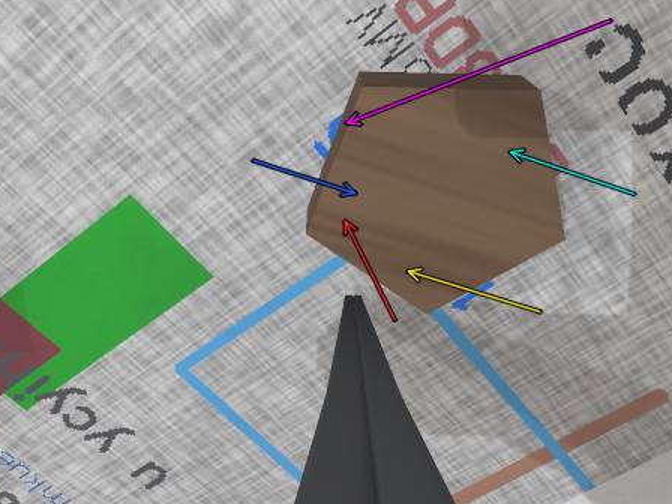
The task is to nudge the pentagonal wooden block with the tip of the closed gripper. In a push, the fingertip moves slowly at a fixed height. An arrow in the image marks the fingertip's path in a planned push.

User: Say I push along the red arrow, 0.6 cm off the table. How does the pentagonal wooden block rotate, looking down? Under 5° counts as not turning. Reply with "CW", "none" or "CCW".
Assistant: CW

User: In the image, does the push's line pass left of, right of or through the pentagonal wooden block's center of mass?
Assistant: Left of it

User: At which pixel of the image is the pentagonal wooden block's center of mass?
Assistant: (434, 186)

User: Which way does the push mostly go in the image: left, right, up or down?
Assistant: up
